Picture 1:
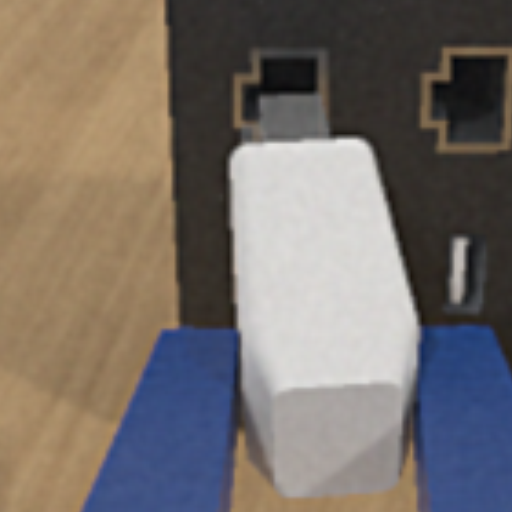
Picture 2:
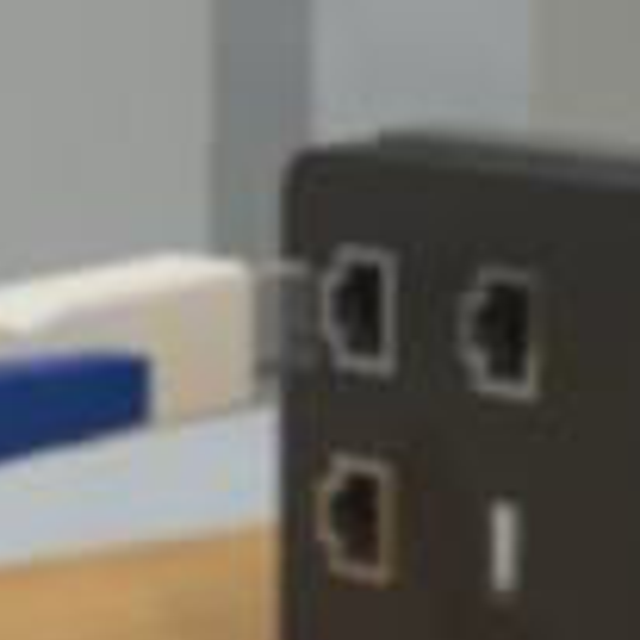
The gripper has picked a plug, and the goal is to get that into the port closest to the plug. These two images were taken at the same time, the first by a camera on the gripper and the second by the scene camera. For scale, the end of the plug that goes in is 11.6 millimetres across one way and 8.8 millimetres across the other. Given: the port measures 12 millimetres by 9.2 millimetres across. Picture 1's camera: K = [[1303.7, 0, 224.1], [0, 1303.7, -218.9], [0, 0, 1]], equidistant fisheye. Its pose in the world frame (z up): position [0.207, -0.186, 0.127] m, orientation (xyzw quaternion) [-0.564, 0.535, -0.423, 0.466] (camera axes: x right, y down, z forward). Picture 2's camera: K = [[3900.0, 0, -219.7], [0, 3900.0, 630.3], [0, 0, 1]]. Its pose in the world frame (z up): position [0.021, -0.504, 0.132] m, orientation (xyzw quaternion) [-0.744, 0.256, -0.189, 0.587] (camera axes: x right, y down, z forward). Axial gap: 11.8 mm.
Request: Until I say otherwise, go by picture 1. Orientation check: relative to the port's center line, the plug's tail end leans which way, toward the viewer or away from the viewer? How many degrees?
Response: away, 1 deg
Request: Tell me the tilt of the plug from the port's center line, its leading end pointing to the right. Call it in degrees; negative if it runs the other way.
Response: -6
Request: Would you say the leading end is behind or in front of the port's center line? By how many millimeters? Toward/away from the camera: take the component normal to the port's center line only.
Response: in front, 1 mm
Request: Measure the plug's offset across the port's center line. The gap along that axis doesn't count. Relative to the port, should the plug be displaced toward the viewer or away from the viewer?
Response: Away from the viewer
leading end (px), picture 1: (290,140)
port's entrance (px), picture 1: (289,101)
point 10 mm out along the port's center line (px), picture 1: (287,140)
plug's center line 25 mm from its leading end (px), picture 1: (310,265)
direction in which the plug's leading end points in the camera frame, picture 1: [-0.03, -0.22, 0.97]
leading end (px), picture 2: (294,313)
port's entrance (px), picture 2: (364,310)
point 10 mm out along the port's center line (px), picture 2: (303,319)
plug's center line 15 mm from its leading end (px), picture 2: (208,332)
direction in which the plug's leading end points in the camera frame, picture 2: [0.74, -0.19, 0.65]
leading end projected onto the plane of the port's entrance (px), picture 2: (367,302)
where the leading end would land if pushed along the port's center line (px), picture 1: (293,94)
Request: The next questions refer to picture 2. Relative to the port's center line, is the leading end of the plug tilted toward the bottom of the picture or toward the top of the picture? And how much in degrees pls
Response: up, 2 deg
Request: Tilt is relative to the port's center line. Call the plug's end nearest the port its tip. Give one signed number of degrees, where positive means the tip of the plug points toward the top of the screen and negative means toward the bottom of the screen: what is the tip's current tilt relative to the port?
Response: 2
